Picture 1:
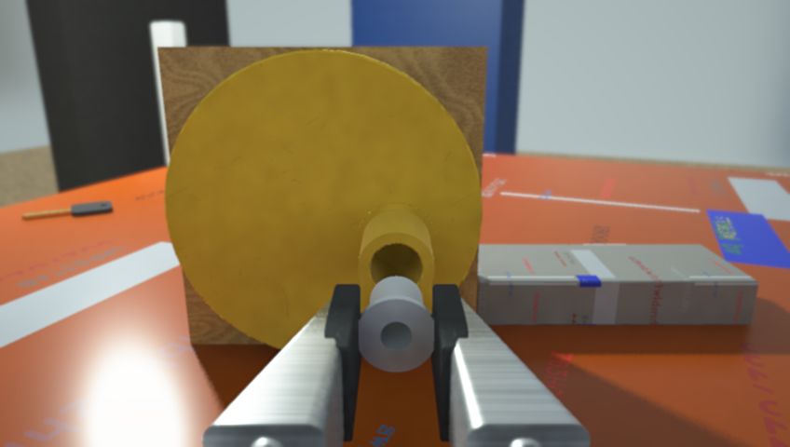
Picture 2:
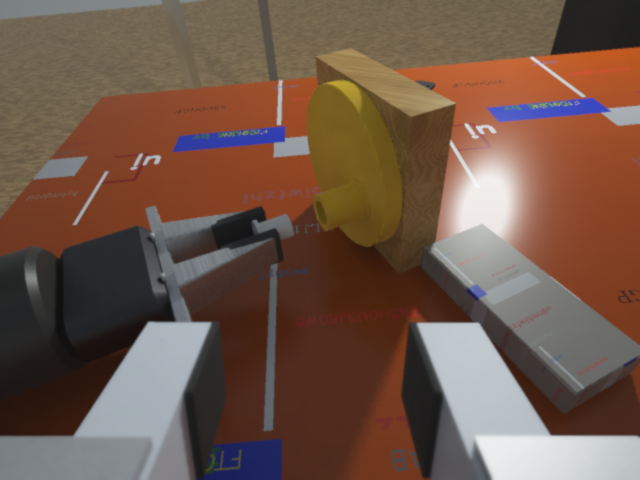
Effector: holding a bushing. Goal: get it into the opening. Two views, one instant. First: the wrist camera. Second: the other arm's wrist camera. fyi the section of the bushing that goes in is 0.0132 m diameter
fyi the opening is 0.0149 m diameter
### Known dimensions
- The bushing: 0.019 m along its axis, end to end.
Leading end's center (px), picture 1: (396, 300)
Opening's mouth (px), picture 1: (396, 269)
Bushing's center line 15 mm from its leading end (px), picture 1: (396, 327)
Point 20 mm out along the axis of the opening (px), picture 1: (396, 297)
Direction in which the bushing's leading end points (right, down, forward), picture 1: [0.00, -0.29, 0.96]
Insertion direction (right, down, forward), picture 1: [0.00, -0.29, 0.96]
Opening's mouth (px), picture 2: (320, 213)
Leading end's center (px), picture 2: (289, 225)
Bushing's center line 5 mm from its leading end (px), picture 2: (281, 228)
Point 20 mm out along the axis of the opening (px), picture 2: (288, 224)
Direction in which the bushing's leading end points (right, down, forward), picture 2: [0.90, -0.33, 0.28]
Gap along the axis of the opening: 19.8 mm
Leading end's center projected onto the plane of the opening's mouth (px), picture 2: (320, 214)
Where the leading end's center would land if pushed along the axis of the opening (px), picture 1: (396, 271)
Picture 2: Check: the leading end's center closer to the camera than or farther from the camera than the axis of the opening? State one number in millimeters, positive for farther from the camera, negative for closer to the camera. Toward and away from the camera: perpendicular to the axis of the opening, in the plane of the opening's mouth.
0.5
